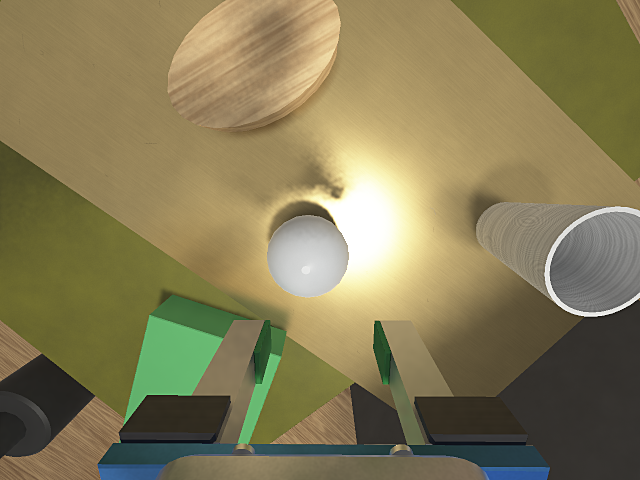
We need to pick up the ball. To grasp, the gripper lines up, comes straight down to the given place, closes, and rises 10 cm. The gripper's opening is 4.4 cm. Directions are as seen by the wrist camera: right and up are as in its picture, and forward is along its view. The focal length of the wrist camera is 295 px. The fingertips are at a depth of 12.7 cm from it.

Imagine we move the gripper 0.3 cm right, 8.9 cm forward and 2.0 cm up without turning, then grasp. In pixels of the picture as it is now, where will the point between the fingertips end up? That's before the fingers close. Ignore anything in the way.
(325, 268)

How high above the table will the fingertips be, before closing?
7.7 cm

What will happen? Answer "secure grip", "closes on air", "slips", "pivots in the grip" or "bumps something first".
closes on air

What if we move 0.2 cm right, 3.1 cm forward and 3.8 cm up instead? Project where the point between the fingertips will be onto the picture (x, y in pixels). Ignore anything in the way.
(326, 243)

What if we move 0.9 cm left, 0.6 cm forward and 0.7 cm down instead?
(302, 345)

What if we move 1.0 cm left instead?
(298, 334)

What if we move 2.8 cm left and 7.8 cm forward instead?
(280, 298)

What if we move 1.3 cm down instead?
(322, 365)

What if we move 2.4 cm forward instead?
(321, 319)

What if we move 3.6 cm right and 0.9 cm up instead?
(406, 312)
